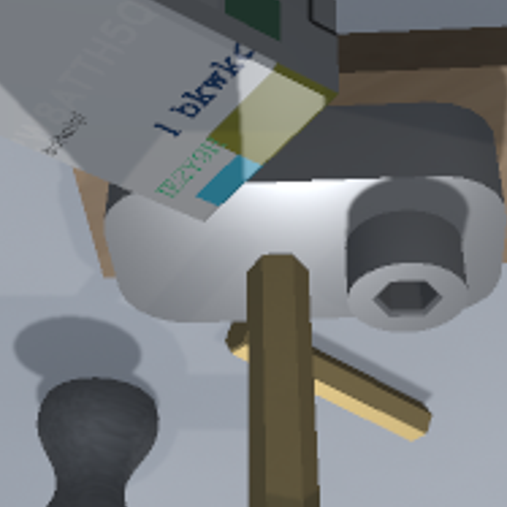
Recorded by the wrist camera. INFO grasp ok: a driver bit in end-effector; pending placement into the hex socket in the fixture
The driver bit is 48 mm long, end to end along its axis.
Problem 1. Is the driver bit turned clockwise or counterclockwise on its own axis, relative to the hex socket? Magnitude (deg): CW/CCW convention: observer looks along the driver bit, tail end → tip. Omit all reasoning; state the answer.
3° clockwise

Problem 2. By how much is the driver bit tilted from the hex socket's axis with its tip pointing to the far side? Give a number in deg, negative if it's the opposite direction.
0

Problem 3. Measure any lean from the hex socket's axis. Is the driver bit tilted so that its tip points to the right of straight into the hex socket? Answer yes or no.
no

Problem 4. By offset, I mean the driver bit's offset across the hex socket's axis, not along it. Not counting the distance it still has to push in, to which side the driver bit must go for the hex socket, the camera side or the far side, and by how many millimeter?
To the far side, 12 mm.

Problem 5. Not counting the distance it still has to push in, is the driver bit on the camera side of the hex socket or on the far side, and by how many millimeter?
On the camera side, 12 mm.

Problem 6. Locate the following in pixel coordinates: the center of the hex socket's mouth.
(407, 298)

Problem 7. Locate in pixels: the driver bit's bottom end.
(277, 267)

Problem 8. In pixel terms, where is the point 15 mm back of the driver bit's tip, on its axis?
(280, 372)

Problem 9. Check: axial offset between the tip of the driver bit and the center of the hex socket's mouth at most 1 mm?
no

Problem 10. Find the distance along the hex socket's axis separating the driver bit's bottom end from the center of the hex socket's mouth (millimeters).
3

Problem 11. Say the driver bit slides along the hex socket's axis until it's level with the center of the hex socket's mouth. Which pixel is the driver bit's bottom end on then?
(277, 247)

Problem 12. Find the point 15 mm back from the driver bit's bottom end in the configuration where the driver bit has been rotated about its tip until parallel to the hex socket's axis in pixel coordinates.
(276, 371)

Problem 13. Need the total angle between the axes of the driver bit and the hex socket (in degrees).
2
